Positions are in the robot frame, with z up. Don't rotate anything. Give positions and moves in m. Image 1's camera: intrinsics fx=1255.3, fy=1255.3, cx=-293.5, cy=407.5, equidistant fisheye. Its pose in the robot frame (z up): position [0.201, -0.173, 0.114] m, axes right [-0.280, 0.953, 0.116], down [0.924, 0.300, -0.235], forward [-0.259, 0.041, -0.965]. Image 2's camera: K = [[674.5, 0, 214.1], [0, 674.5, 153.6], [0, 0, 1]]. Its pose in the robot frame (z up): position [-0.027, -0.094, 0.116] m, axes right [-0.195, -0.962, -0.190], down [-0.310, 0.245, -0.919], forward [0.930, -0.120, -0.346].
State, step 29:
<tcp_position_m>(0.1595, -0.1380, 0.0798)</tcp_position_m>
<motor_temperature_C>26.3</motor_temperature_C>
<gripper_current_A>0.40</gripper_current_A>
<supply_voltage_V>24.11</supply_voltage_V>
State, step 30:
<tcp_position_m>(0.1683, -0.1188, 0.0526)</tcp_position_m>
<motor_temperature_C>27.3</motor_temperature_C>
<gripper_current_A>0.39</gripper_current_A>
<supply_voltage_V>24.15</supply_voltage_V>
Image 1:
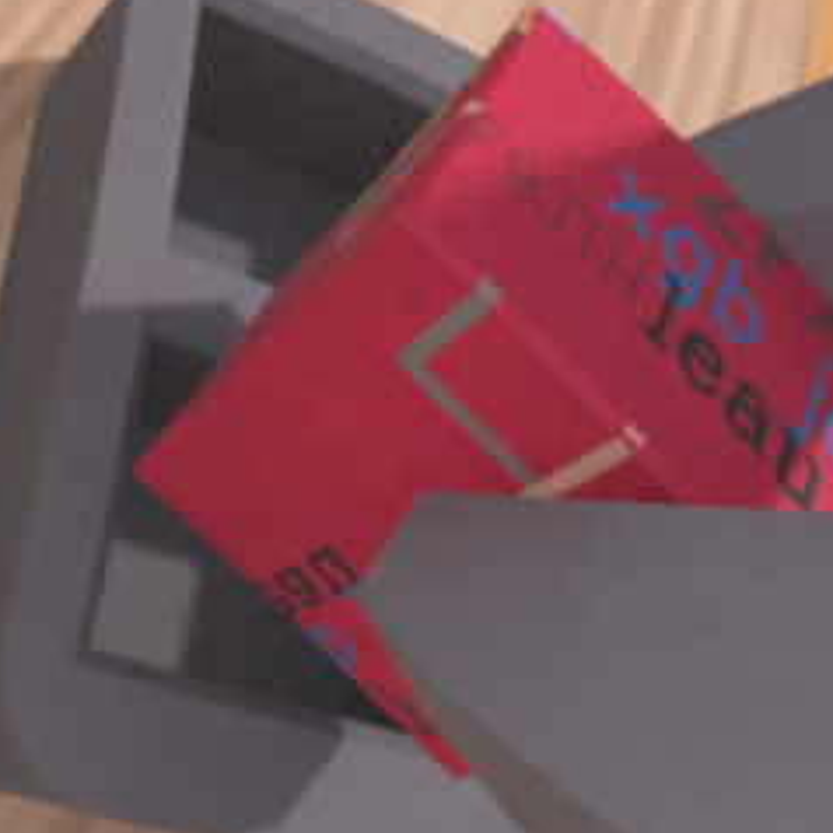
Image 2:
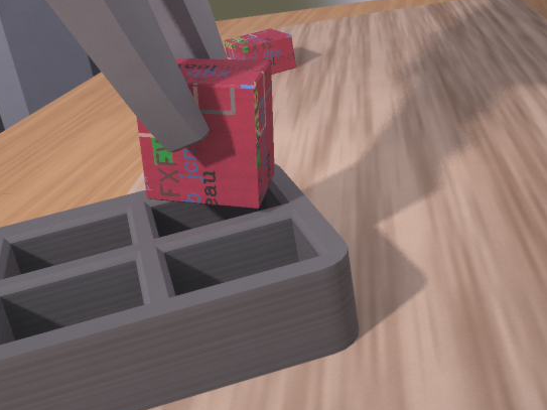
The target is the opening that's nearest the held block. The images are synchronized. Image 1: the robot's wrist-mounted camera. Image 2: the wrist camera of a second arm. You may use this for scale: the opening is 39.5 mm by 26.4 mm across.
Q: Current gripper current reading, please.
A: 0.39 A

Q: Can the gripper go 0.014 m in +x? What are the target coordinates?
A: (0.1823, -0.1188, 0.0526)

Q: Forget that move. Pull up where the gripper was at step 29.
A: (0.1595, -0.1380, 0.0798)
